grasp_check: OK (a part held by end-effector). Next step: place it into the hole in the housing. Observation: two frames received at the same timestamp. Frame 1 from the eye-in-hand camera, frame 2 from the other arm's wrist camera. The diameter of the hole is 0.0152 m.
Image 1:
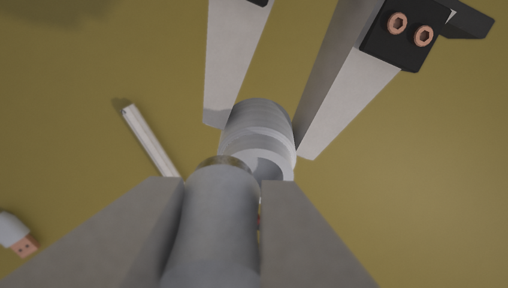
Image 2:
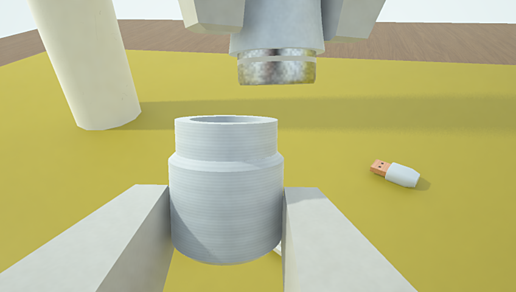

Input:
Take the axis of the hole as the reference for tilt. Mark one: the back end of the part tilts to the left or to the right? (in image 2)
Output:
left
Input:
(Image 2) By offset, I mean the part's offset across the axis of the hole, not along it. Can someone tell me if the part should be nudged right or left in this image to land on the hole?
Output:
It should be nudged left.
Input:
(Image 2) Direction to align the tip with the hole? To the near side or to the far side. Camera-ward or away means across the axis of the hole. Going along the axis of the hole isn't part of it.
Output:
far side
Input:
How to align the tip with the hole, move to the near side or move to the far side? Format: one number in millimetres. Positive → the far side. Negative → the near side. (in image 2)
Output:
3.7
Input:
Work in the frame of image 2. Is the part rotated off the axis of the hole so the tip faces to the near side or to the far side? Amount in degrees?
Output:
far side, 1°
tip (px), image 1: (223, 177)
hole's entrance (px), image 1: (256, 178)
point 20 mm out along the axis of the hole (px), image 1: (254, 240)
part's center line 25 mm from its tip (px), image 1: (214, 274)
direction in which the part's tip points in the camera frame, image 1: [-0.01, -0.59, 0.80]
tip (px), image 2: (276, 84)
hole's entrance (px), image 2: (226, 119)
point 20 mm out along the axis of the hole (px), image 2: (226, 16)
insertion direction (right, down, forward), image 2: [-0.01, 0.98, 0.17]
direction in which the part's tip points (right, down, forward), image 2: [0.02, 0.98, 0.19]
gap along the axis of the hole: 7.0 mm
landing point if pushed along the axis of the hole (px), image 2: (275, 121)
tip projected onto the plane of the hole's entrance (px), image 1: (226, 158)
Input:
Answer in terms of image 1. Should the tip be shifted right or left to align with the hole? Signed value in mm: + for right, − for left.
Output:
8.4
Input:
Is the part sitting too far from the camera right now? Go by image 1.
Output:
No
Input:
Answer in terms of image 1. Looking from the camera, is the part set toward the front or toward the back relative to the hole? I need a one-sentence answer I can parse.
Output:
It is set toward the front.
